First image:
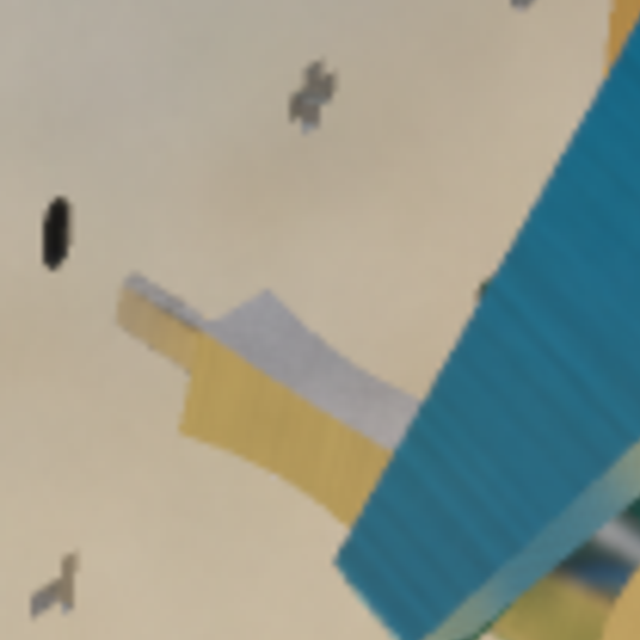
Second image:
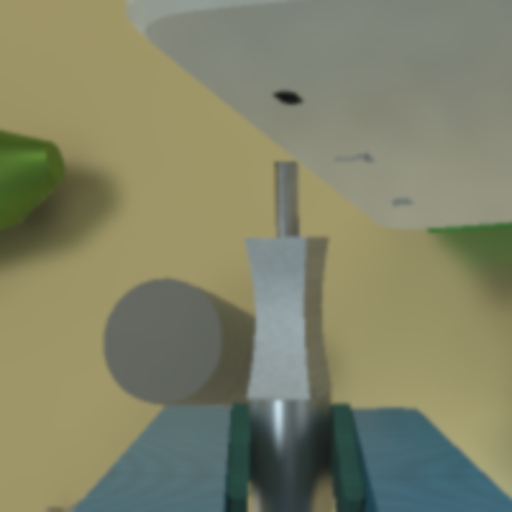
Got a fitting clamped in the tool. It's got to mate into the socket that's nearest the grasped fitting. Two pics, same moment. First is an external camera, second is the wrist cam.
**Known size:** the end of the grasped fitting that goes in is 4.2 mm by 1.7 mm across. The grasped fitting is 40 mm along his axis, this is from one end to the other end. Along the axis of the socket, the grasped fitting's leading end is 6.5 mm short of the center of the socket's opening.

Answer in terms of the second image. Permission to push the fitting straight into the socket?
Not yet. Tilt the fitting's back end 10.4 degrees closer to the camera, pivoting on its tip. Shift the fitting 2 mm closer to the camera. Then slide it straight in.

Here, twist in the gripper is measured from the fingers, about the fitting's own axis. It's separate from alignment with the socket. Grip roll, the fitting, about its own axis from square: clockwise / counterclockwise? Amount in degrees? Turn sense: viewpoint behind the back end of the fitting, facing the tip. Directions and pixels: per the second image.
Counterclockwise, 20.1 degrees

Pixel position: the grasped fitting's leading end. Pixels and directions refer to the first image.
(125, 299)

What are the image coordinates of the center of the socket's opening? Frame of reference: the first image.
(56, 233)

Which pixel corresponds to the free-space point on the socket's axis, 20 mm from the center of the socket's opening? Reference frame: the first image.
(305, 330)

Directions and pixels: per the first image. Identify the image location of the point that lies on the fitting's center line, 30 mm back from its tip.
(499, 536)

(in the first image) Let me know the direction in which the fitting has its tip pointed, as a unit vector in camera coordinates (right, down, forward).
[-0.75, -0.51, 0.42]

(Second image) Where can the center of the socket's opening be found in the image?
(288, 98)

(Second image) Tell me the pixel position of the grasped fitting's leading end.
(286, 161)

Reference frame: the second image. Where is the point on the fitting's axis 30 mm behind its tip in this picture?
(291, 436)

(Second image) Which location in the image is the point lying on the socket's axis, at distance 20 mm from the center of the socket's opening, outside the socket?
(286, 281)

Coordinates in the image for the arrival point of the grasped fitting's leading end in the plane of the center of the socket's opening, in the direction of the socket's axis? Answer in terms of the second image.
(286, 104)

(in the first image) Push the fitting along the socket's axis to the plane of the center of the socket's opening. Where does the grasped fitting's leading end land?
(48, 268)

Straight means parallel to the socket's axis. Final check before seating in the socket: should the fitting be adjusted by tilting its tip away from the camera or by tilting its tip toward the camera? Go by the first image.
It should be adjusted by tilting its tip 4.8° away from the camera.

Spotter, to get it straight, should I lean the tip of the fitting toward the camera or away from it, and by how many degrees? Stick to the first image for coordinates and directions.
Away from the camera, 4.8°

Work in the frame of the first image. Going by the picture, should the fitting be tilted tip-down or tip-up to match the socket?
tip-down

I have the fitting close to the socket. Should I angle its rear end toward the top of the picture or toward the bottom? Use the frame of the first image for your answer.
Top
